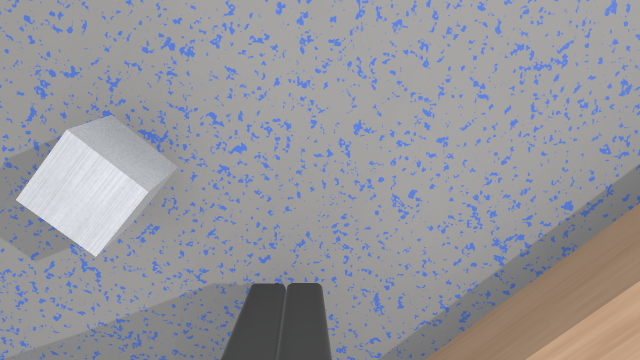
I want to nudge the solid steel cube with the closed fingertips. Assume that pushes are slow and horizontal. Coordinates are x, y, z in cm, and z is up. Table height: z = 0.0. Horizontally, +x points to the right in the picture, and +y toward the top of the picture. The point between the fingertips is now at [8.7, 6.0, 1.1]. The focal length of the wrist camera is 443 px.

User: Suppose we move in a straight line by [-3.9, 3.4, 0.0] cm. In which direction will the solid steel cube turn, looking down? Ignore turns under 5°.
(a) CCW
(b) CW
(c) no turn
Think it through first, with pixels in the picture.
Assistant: The push goes from [287, 318] to [129, 201].
In the picture, it goes mostly left.
The center of mass is at [104, 182].
The push's line passes through the center of mass.
Pushing left, through the center of mass, slides it with almost no turn.
Answer: c

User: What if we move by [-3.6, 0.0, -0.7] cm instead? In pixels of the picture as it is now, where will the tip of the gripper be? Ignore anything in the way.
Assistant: [165, 303]

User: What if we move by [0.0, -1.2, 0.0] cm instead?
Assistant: [288, 354]

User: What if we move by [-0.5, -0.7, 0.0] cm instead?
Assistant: [269, 340]

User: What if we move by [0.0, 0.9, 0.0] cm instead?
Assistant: [286, 288]
